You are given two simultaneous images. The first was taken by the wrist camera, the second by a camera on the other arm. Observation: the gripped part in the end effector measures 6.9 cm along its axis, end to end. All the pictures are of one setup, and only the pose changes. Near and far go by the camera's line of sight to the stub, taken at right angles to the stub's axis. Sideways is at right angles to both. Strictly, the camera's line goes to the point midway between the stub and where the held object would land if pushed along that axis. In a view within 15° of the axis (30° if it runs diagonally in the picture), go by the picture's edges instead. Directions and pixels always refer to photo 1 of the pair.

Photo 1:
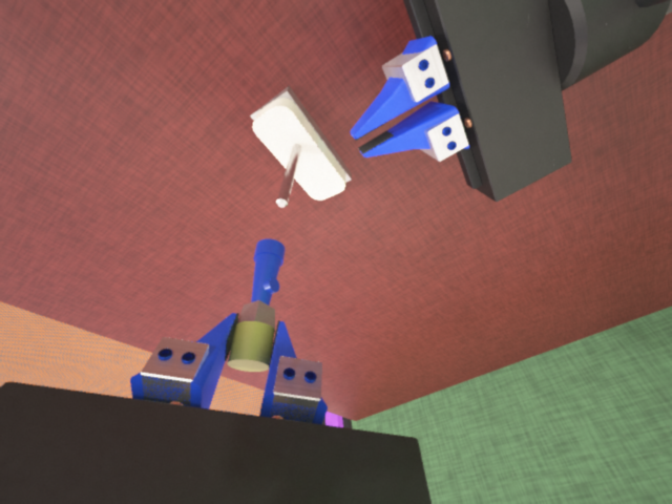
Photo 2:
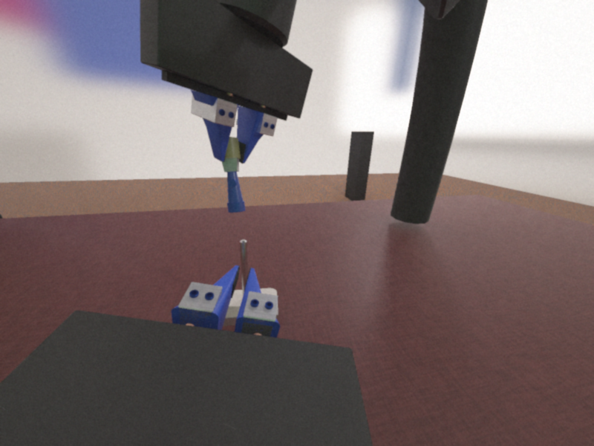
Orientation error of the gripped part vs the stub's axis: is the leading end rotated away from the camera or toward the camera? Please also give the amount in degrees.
1° toward
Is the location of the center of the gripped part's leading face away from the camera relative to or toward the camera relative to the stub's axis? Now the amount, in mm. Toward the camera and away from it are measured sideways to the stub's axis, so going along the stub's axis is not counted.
7.5 mm away
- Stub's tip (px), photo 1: x=281, y=204

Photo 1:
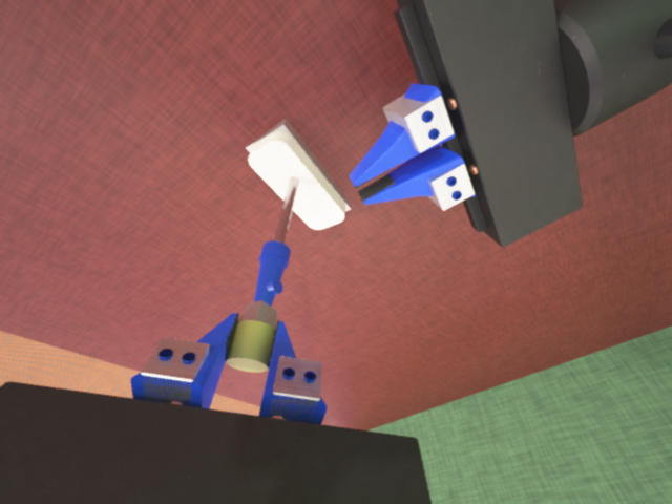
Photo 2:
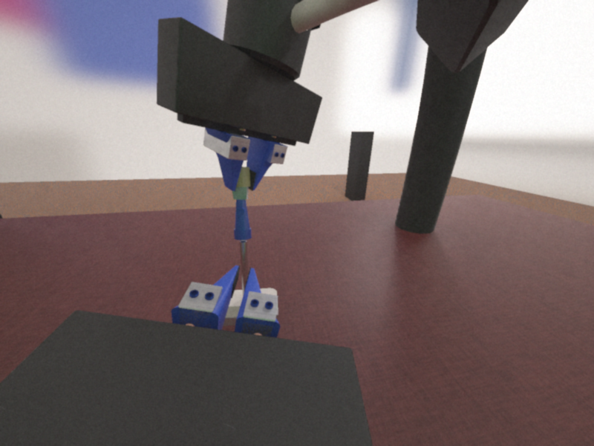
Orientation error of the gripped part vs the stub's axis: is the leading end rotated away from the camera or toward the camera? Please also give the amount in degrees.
0°
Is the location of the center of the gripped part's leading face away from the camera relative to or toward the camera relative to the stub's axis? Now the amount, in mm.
0.0 mm
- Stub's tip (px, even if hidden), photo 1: x=277, y=247

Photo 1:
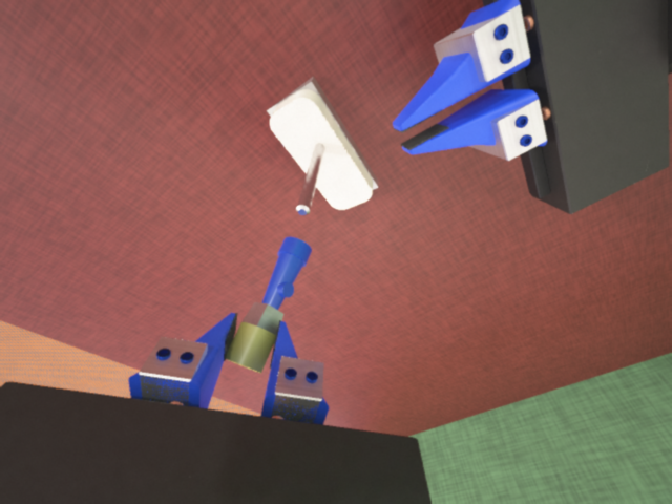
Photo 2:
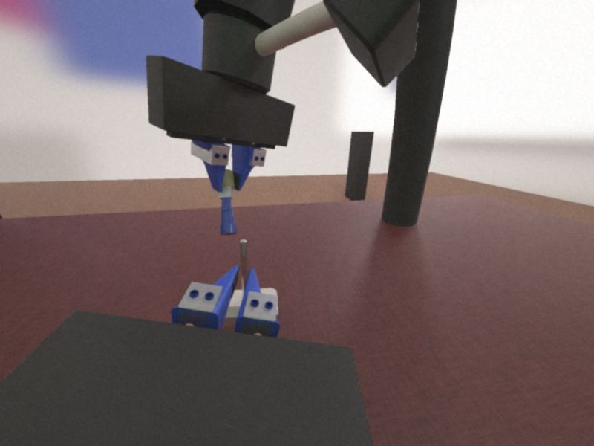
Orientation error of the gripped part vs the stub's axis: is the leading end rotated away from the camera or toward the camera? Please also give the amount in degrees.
17° toward
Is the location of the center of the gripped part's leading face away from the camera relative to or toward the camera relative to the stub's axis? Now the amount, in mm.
22.1 mm away
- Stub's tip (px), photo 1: x=302, y=212

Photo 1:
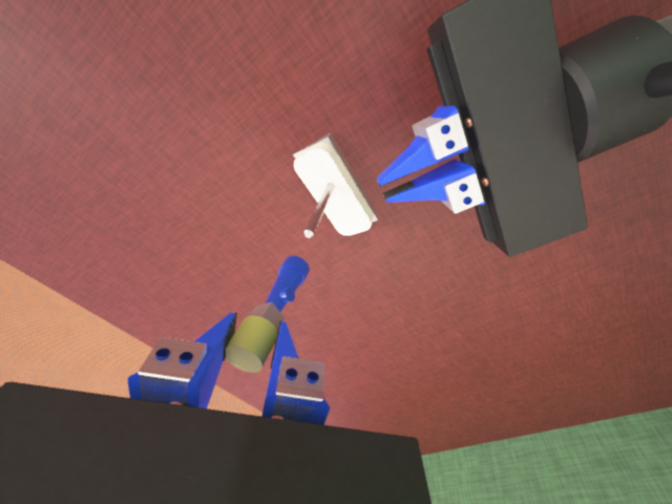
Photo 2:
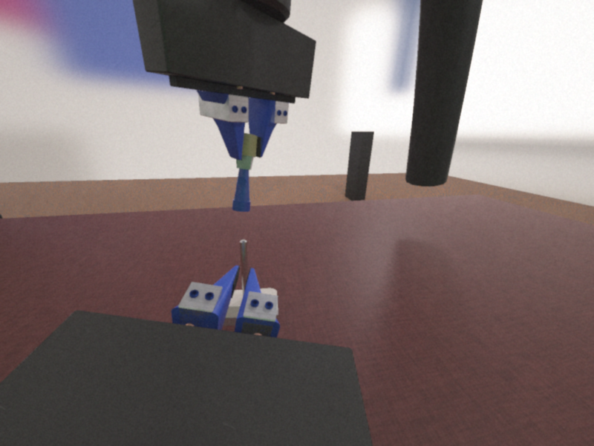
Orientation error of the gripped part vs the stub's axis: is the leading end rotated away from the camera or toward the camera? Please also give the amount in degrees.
7° away
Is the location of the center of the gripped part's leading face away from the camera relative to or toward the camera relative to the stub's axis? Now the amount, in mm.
2.5 mm toward
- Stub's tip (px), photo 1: x=308, y=235

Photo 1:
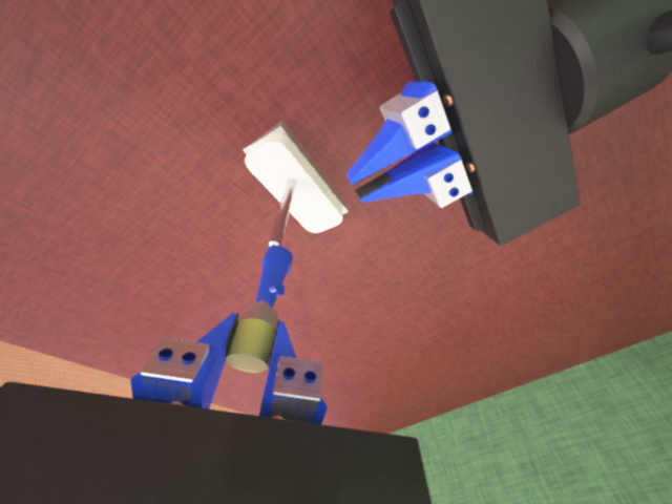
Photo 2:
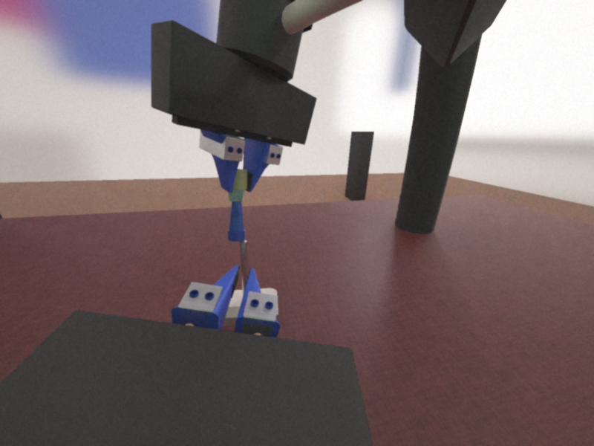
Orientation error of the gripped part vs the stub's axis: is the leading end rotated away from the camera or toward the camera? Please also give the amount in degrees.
4° away
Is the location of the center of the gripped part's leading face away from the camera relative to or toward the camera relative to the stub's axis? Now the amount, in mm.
5.5 mm away
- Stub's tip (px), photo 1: x=274, y=247

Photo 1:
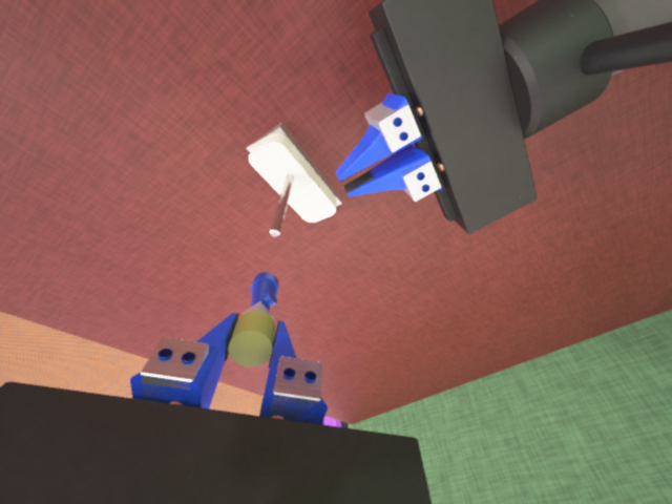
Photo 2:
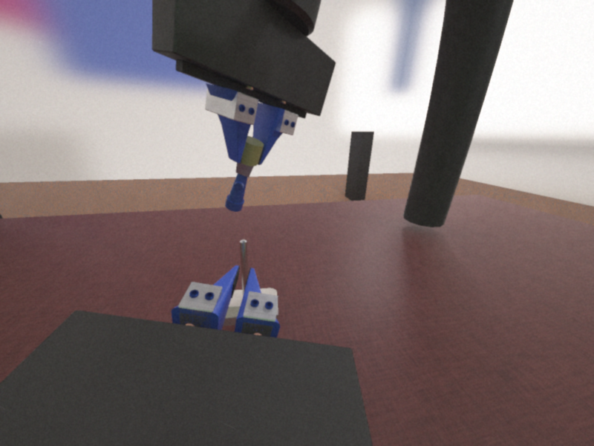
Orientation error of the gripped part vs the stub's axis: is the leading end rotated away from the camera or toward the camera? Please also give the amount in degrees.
34° away
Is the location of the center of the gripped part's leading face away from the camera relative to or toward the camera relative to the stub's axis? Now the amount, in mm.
9.8 mm away
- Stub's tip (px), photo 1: x=274, y=234
